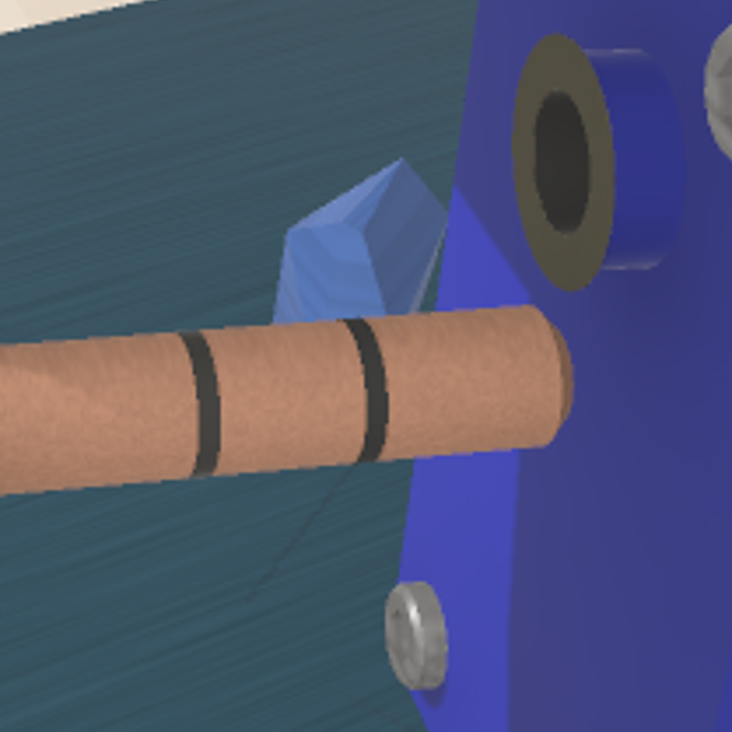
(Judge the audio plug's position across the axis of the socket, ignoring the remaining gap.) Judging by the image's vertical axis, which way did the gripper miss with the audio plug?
Down

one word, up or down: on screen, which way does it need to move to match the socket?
up

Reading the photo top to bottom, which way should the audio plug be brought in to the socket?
Toward the top
